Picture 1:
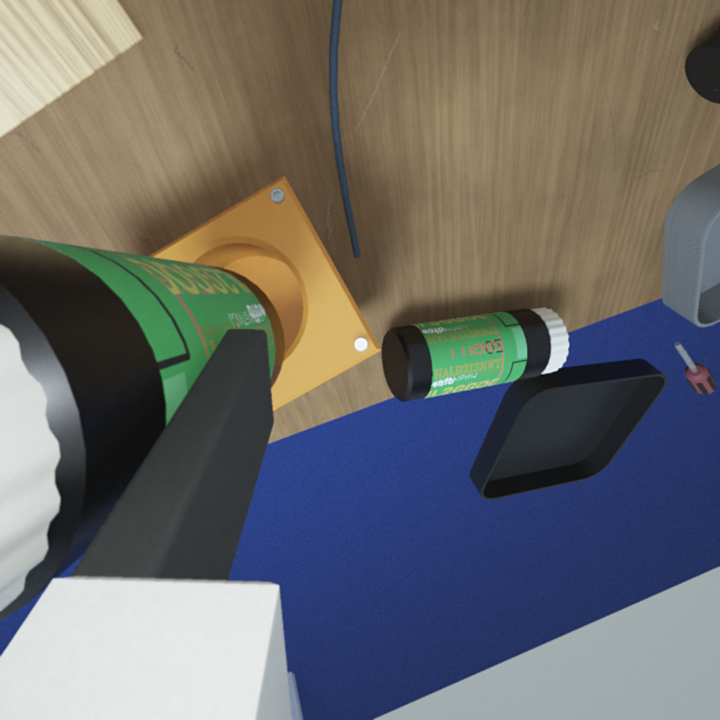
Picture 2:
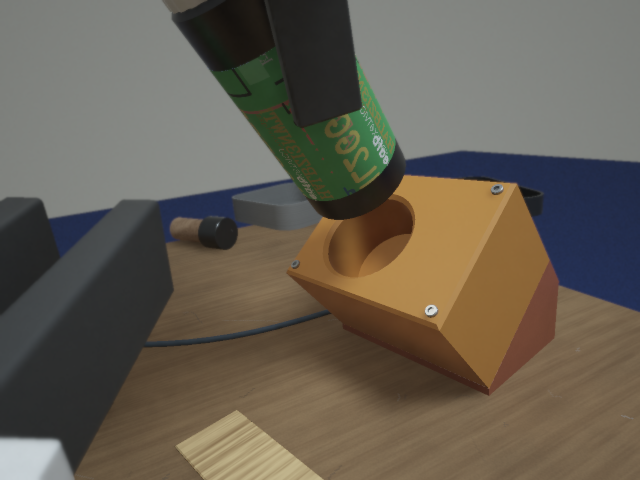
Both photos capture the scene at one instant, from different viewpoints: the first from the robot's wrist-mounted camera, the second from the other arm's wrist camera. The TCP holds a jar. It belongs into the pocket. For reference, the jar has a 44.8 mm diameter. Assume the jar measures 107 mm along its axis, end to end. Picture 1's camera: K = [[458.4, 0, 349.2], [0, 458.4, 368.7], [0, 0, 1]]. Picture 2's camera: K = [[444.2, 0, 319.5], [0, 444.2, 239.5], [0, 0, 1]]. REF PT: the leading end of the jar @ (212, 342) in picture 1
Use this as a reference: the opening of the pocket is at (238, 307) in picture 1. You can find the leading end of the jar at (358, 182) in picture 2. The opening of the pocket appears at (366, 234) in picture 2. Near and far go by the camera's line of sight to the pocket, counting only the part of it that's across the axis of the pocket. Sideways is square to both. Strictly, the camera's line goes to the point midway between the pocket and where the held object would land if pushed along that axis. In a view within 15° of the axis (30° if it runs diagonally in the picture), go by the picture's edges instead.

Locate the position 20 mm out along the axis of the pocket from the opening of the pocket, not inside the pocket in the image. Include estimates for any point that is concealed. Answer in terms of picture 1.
(221, 304)
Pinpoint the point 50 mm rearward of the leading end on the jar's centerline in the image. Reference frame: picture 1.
(116, 371)
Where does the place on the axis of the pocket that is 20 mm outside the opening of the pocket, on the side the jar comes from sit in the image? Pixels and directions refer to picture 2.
(345, 208)
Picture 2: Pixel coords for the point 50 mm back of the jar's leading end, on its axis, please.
(301, 89)
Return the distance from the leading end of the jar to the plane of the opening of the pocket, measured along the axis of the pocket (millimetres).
27.2 mm
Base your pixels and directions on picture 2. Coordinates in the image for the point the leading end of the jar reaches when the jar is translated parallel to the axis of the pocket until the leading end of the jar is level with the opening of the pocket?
(386, 219)
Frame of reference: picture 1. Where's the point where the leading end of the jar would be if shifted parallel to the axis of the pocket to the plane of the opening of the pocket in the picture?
(236, 340)
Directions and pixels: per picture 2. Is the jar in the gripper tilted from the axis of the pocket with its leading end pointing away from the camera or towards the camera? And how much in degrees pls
away, 3°
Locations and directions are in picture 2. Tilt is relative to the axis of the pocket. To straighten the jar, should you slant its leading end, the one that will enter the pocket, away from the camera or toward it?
toward
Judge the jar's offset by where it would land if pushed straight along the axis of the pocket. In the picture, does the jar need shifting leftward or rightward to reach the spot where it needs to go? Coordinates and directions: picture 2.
It needs shifting leftward.
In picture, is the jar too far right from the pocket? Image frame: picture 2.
Yes
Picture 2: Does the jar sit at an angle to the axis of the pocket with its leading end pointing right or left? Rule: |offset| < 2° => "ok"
left
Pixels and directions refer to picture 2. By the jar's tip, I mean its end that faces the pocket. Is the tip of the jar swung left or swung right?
It's swung left.
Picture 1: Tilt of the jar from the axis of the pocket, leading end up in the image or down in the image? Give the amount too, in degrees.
up, 4°
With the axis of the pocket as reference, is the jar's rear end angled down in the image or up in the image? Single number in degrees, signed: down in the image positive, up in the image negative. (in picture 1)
4
